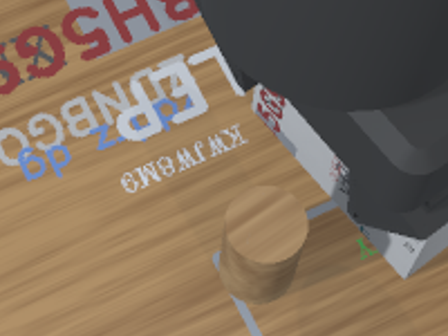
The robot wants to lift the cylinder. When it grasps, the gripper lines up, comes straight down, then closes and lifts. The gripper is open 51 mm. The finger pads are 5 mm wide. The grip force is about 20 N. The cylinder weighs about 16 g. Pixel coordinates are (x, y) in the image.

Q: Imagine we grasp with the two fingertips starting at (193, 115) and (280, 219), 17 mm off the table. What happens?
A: A finger hits the cylinder on the way in.
